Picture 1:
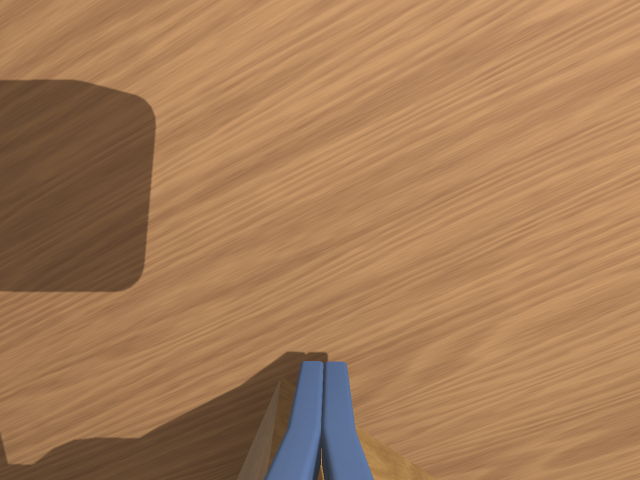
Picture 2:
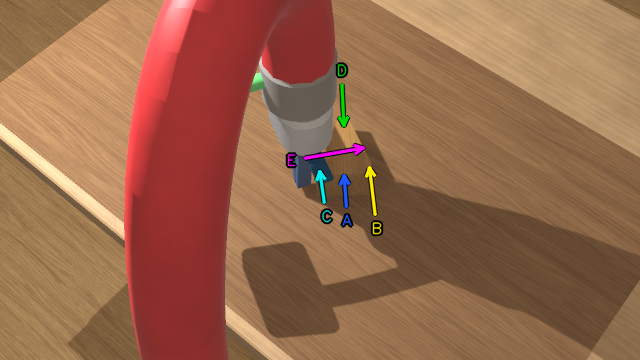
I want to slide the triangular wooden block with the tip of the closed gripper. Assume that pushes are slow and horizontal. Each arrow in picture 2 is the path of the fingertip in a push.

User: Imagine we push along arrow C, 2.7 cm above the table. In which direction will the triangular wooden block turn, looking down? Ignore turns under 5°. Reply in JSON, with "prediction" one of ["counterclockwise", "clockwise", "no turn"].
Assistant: {"prediction": "clockwise"}
